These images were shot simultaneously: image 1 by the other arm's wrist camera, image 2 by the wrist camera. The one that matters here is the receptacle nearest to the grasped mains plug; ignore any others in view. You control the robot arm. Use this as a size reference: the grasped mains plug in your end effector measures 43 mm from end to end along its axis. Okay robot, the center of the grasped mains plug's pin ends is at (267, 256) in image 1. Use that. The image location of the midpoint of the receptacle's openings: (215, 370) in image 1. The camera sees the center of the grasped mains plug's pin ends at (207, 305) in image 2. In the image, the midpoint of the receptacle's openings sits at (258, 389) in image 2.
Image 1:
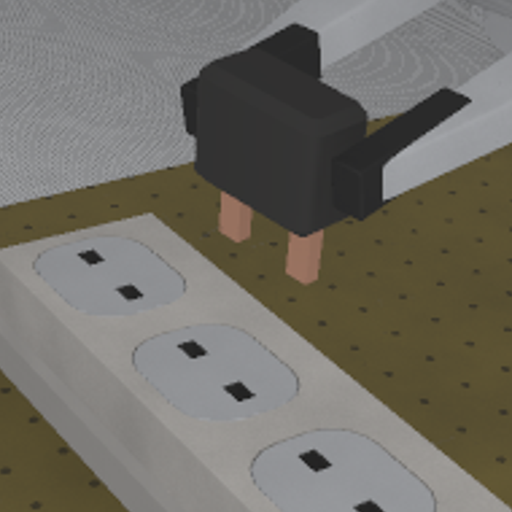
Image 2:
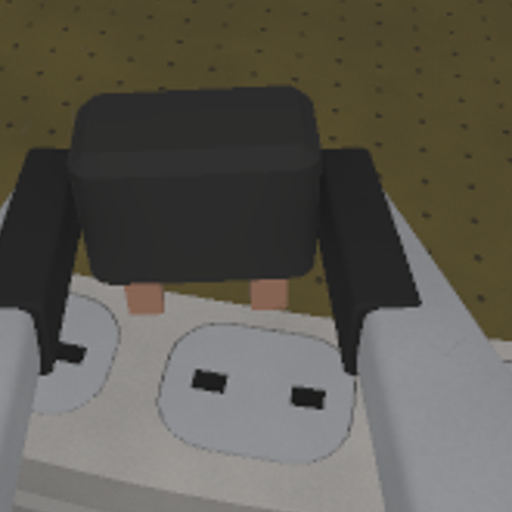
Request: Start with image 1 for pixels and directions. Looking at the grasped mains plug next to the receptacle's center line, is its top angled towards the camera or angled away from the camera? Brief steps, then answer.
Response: If it were straight, the grasped mains plug would be seen about 61° from end-on
It's seen about 58° from end-on
Its top leans 61 - 58 = 3° towards the camera, so its leading end points away from the camera
So: towards
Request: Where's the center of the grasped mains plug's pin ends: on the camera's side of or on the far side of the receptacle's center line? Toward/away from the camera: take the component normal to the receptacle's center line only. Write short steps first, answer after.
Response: Image 1: leading end at (267, 256), receptacle at (215, 370)
Image 2: leading end at (207, 305), receptacle at (258, 389)
Let g be the gap along the axis, d the offset away from image 1's camera, and s the offset to the right in image 1
s ≈ 11.6 mm
In image 1 it looks 26.9 mm out along the axis: 0.83 g + 0.55 d - 0.01 s = 26.9
In image 2 it looks 14.0 mm out along the axis: 0.53 g - 0.5 d - 0.68 s = 14.0
Solving: g = 36.2 mm, d = -5.4 mm
So: camera's side
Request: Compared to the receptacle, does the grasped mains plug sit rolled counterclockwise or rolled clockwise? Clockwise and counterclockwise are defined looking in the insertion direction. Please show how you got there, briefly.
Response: Across its leading end, its midline runs from (224, 230) to (311, 283)
Matched to the receptacle, that would run from (234, 226) to (301, 287)
So it's rolled about 12° counterclockwise
So: counterclockwise
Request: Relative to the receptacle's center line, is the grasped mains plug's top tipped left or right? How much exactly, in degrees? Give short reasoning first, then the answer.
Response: Leading end at (267, 256)
30 mm back along its center line: (278, 139)
If it were straight, that would be at (273, 135)
The difference has a component of 5.5 px right
At about 4.57 px/mm, that's 5.5 / 4.57 = 1.2 mm
Its top leans asin(1.2 / 30) = 2° that way, so its leading end points left
So: 2° right
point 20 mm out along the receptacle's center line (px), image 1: (217, 301)
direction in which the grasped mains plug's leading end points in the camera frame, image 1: [-0.14, 0.74, 0.66]
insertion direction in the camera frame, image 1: [-0.10, 0.78, 0.62]
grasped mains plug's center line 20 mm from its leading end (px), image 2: (201, 230)
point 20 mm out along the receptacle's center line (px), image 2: (265, 338)
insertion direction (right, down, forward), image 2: [-0.02, 0.79, 0.61]
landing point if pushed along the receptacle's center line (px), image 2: (203, 405)
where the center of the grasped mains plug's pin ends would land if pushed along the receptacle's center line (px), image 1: (261, 384)
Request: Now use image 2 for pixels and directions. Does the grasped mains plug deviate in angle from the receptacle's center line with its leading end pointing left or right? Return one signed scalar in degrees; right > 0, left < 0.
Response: +4
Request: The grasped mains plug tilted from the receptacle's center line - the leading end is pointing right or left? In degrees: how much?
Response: 4° right
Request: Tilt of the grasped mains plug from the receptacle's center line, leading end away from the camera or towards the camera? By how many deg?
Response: 1° towards
